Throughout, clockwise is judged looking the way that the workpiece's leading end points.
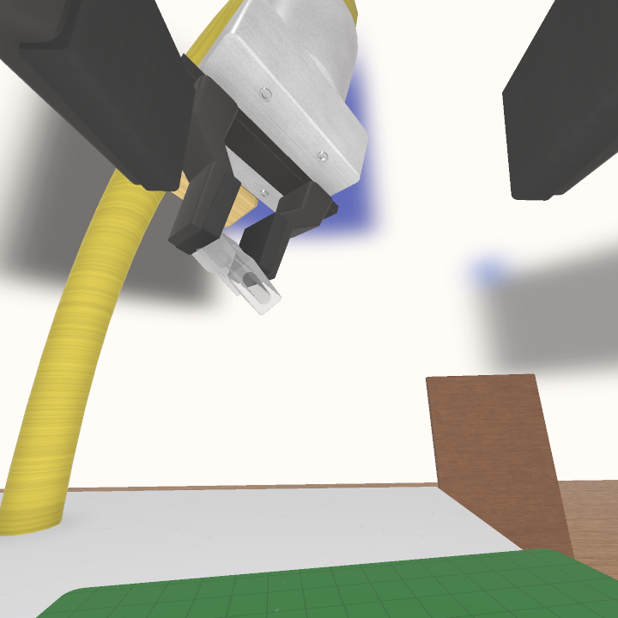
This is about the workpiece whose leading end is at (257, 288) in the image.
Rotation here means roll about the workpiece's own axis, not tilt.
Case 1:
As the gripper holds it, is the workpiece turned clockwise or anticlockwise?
Anticlockwise
